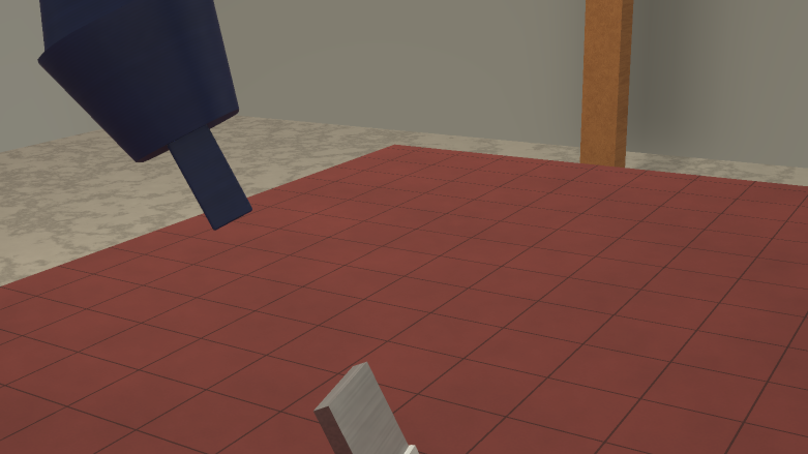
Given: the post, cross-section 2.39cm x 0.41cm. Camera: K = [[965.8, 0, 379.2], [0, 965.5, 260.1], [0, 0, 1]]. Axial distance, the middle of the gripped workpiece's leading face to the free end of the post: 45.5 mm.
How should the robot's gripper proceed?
Turn the gripped workpiece 32° clockwise, as seen from its back end. Shift the gripped workpiece 4.7 mm to the right and 2.4 mm away from the viewer. Then slide it straight on.
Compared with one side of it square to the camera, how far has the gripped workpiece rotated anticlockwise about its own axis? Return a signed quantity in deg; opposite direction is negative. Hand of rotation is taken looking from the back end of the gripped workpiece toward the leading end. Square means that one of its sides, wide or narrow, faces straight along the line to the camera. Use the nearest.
-1
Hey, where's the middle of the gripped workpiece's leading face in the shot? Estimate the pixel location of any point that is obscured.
(233, 216)
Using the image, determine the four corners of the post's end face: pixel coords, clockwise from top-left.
(352, 366), (367, 361), (328, 406), (313, 411)
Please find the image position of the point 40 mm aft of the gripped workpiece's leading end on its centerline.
(142, 51)
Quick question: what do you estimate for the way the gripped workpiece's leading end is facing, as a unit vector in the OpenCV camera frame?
[0.46, 0.87, 0.16]
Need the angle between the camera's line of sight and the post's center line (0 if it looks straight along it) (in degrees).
76°
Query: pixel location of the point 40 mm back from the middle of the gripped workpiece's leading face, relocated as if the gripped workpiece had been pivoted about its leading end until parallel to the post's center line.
(148, 48)
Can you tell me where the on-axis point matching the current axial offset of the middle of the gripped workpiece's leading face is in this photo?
(252, 207)
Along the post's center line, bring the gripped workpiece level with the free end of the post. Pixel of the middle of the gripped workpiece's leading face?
(324, 396)
